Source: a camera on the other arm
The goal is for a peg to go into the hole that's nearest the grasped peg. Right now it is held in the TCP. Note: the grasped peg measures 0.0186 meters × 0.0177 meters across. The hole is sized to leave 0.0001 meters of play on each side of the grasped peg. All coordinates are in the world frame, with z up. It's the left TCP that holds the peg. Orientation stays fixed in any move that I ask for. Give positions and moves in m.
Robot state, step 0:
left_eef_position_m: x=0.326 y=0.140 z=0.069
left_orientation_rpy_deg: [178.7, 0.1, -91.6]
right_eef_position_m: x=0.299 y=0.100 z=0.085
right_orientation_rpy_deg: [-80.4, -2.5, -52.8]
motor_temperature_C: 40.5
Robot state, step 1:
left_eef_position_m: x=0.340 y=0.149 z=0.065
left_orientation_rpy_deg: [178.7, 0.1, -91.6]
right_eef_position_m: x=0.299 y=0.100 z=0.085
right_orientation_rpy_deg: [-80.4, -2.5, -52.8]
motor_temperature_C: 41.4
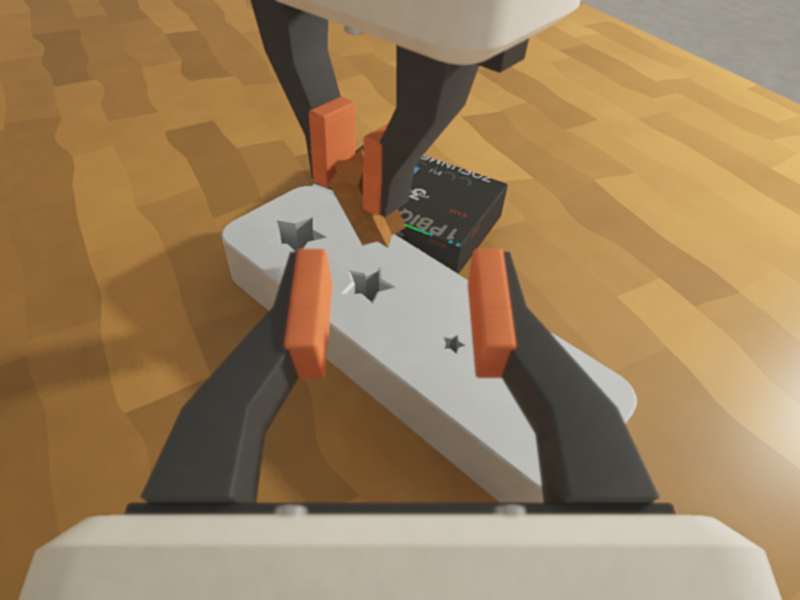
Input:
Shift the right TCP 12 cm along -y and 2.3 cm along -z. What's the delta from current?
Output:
x=0.000 y=-0.120 z=-0.023

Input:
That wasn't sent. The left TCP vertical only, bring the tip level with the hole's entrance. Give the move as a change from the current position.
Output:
x=0.000 y=0.000 z=-0.018

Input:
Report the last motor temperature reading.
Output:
41.4 C
